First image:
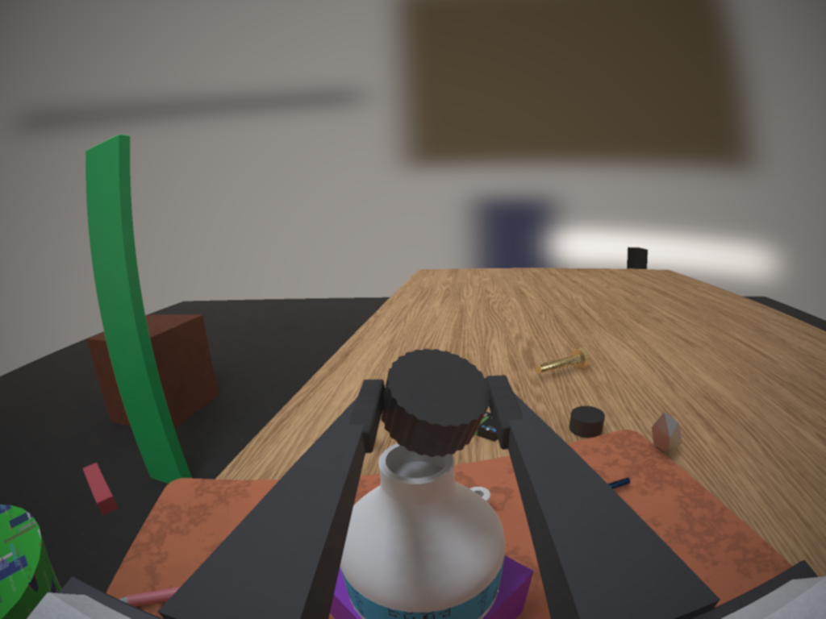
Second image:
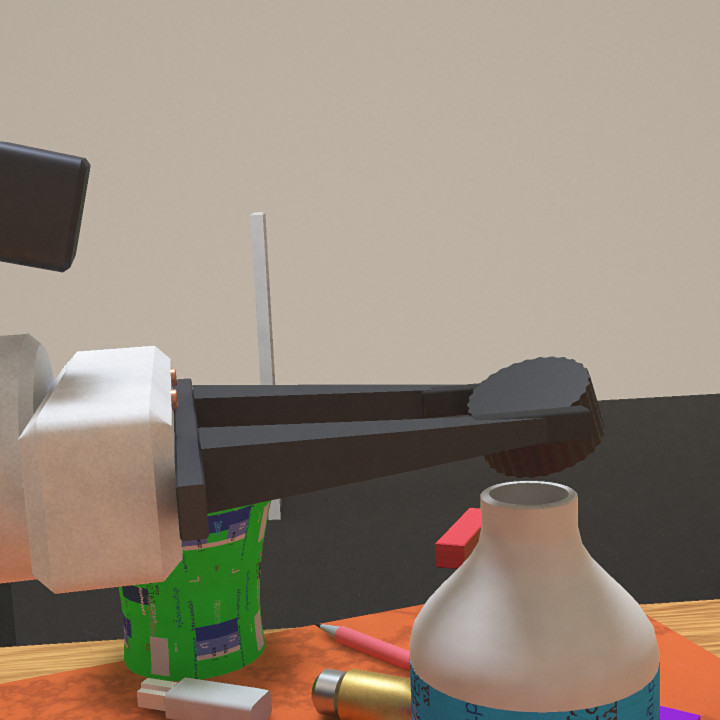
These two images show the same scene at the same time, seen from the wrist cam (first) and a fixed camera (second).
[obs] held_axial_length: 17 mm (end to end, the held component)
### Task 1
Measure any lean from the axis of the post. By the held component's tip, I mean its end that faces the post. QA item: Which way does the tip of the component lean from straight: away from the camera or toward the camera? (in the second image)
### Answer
The tip leans 20.4° away from the camera.
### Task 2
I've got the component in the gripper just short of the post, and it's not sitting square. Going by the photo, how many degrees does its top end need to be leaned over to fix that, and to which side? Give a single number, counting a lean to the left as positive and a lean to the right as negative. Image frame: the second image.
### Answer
-14.2°
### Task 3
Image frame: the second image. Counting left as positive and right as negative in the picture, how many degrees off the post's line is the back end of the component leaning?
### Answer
14.2°
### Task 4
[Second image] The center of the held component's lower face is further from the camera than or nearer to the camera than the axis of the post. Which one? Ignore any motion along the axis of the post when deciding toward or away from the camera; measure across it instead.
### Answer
Nearer
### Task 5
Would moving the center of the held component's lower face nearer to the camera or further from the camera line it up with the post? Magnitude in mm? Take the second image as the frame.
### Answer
Further, 3.9 mm
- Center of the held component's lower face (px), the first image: (429, 416)
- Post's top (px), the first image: (416, 459)
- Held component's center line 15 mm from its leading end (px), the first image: (438, 388)
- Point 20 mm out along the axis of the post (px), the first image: (413, 413)
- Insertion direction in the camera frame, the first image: [0.04, 0.97, 0.24]
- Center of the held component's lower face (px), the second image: (543, 440)
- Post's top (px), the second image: (528, 493)
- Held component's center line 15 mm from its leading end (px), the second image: (529, 396)
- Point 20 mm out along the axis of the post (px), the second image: (527, 426)
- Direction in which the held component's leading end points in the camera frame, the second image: [0.34, 0.84, 0.43]
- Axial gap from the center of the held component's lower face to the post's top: 16.8 mm
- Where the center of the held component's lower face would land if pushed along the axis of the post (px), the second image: (544, 497)
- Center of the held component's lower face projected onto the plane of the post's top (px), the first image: (430, 454)
